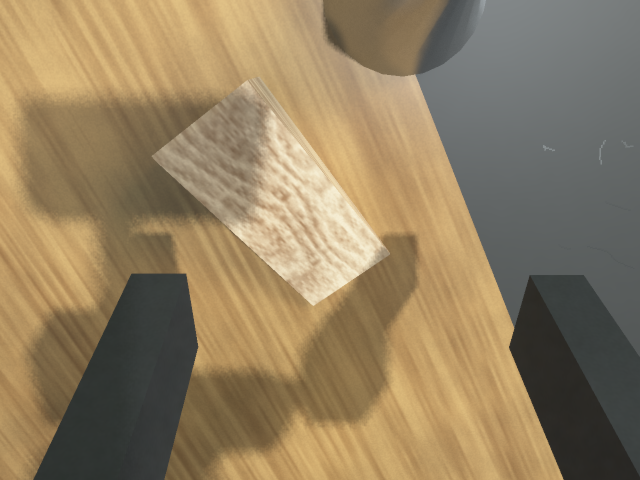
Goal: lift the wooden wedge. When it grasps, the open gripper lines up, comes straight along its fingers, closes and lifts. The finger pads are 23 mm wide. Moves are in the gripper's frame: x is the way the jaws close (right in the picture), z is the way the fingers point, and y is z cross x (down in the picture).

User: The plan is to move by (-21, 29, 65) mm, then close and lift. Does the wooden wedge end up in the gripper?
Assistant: No.
